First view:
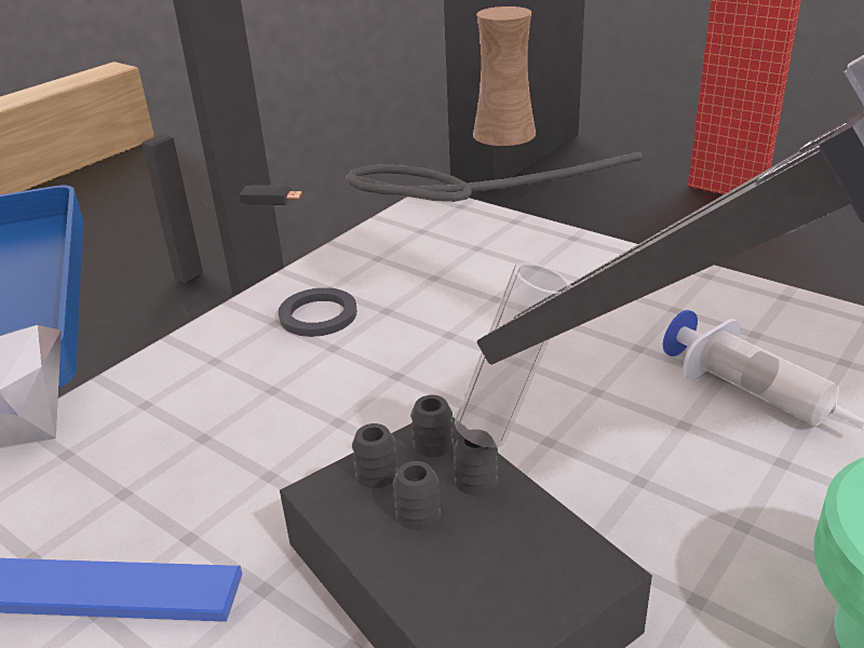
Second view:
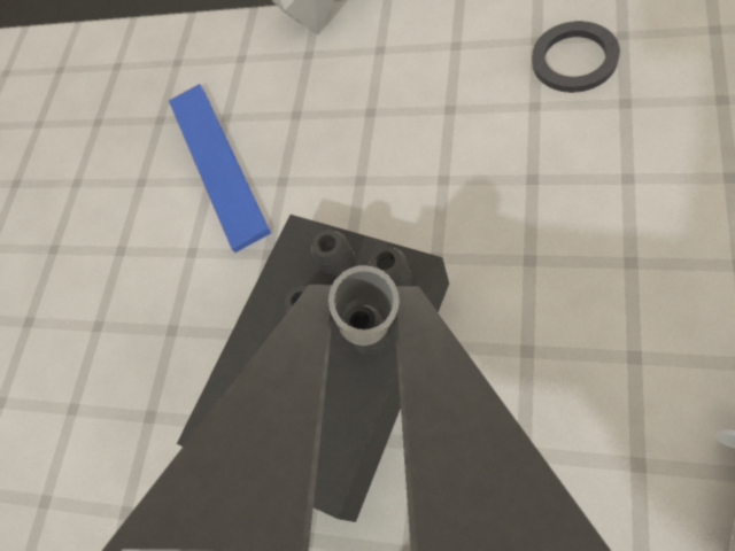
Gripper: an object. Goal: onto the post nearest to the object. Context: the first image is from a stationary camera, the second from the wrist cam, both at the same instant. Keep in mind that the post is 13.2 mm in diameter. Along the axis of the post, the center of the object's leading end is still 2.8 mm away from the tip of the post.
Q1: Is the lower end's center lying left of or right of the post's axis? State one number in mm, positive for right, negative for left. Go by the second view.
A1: +2
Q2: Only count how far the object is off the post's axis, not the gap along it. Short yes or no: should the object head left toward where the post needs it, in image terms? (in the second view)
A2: Yes
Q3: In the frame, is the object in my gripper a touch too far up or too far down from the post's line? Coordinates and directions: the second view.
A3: down
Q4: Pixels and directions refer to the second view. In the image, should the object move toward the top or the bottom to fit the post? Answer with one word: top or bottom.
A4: top
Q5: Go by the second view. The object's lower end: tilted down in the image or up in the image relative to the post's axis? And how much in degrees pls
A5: Up, 15°
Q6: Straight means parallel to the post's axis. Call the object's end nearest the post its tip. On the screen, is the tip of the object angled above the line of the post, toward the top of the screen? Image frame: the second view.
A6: Yes
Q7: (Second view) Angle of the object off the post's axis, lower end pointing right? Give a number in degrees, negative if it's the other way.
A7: -13
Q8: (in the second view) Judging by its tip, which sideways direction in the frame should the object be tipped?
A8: Right
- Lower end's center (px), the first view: (480, 430)
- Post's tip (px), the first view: (475, 440)
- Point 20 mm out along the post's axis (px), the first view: (473, 386)
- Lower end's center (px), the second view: (363, 319)
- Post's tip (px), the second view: (359, 320)
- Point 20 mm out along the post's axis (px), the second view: (343, 297)
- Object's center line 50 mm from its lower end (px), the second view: (363, 301)
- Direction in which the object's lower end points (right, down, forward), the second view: [-0.01, 0.15, 0.99]
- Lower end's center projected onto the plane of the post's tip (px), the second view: (365, 322)
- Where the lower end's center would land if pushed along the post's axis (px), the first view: (480, 437)
